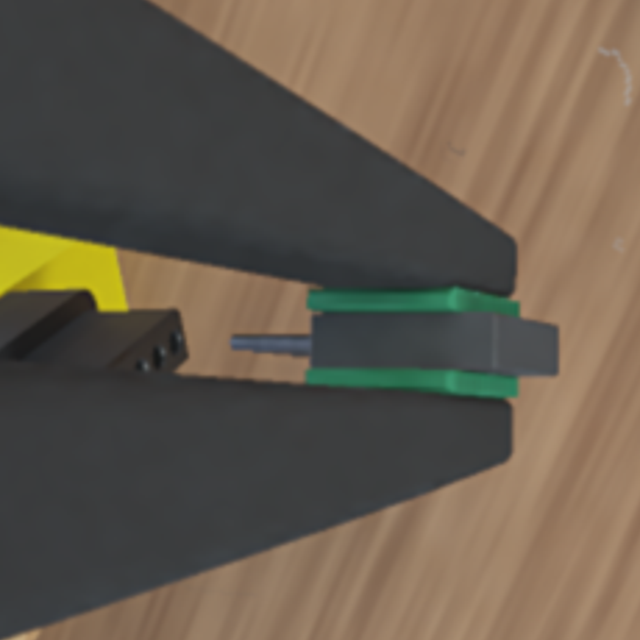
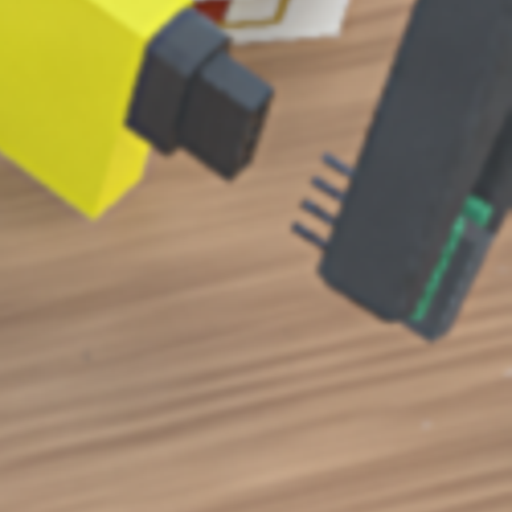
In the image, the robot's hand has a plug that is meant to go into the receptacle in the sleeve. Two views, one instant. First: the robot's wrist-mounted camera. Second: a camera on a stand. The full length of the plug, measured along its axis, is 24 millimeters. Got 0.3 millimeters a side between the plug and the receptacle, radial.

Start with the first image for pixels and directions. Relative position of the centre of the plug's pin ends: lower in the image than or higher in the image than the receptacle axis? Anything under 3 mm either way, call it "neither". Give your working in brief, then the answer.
Tip at (264,346), receptacle at (150,364)
Gap along the axis ≈ 9.2 mm
Pushed straight in, it lands at (163,349)
Its miss has a component of 15.1 px up in the image
Scale that way ≈ 11.79 px/mm
Offset = 15.1 / 11.79 = 1.3 mm
=> neither
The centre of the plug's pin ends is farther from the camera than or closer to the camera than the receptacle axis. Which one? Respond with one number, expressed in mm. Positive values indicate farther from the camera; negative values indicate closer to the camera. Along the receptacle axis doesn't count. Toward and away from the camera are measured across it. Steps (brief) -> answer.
The first image: tip at (264,346), receptacle at (150,364)
The second image: tip at (308,191), receptacle at (253,137)
Let g be the gap along the axis, d the offset away from the first image's camera, and s the offset downward in the first image
s ≈ -1.3 mm
In the first image it looks 9.3 mm out along the axis: 0.9 g + 0.44 d = 9.3
In the second image it looks 1.3 mm across the axis (down is positive): 0.83 d + 0.56 s = 1.3
Solving: g = 9.1 mm, d = 2.4 mm
=> 2.4
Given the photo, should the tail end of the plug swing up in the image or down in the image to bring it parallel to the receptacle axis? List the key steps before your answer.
Tip at (264,346)
20 mm back along its center line: (486,346)
If it were straight, that would be at (492,338)
The difference has a component of 7.1 px down in the image
At about 12.09 px/mm, that's 7.1 / 12.09 = 0.6 mm
Its tail end leans asin(0.6 / 20) = 2° that way, so its tip points up in the image
=> up
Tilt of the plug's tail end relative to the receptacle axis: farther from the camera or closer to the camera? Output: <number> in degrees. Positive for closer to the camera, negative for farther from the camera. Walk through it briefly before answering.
Tip at (264,346)
20 mm back along its center line: (486,346)
If it were straight, that would be at (492,338)
The difference has a component of 6.0 px closer to the camera
At about 3.46 px/mm, that's 6.0 / 3.46 = 1.7 mm
Its tail end leans asin(1.7 / 20) = 5° that way, so its tip points farther from the camera
=> 5
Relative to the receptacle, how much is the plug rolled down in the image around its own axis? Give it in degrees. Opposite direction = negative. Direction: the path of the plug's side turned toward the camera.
-24
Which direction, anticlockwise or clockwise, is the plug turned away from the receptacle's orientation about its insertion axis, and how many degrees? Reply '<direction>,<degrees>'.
clockwise,24
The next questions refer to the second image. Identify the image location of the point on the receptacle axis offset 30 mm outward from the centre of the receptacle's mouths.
(444,276)
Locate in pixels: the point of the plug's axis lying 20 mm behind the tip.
(439,274)
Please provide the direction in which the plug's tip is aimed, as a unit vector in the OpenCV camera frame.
[-0.70, -0.56, 0.44]
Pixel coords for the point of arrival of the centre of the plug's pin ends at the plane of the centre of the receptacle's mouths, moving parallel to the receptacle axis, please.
(250,149)
